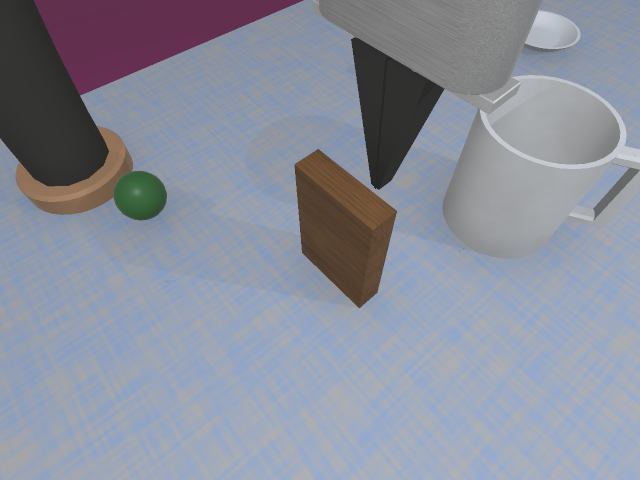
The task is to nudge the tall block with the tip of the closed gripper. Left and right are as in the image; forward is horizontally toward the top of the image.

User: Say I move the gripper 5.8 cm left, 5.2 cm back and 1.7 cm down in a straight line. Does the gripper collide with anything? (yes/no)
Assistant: yes
